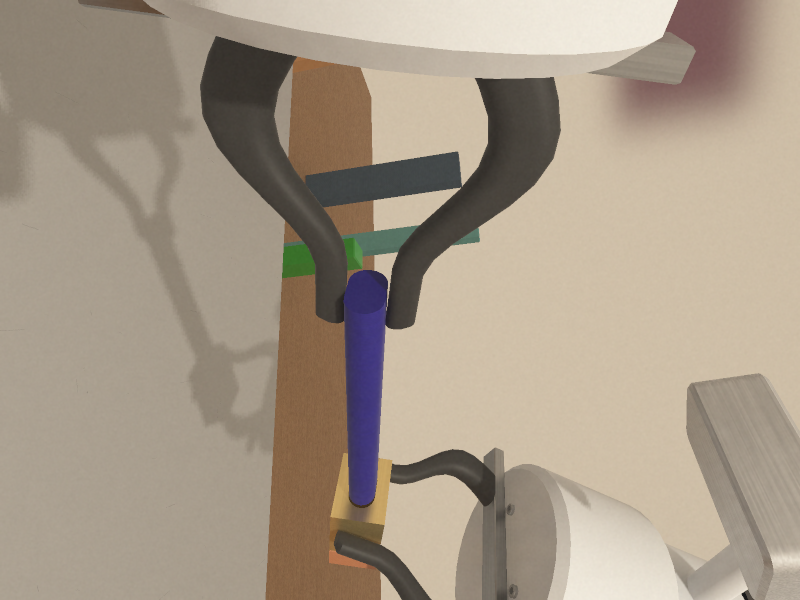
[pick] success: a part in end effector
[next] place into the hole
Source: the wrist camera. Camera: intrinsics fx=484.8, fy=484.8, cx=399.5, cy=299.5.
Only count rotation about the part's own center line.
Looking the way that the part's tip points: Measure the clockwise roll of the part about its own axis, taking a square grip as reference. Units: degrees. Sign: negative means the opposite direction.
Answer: 3

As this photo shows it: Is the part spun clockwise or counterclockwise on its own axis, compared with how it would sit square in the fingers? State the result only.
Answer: clockwise
